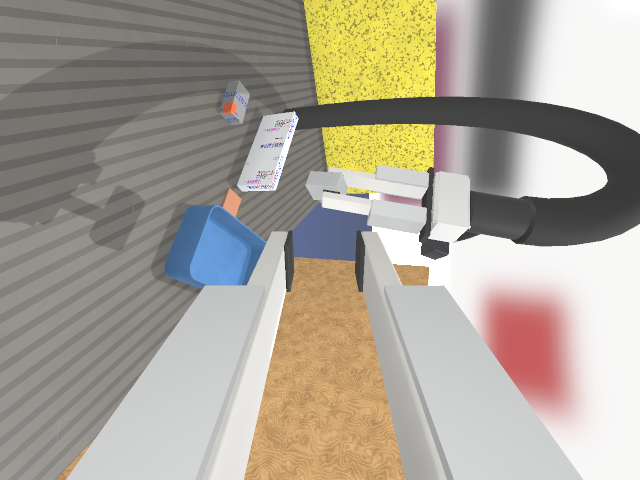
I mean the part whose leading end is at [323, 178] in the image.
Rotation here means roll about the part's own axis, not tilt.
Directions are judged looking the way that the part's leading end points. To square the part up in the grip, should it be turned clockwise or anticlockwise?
Clockwise
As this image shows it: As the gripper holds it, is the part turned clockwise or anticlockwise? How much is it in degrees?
Clockwise, 5.0 degrees
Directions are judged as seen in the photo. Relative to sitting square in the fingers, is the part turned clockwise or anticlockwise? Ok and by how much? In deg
Clockwise, 5.0 degrees
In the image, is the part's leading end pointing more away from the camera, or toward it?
Toward
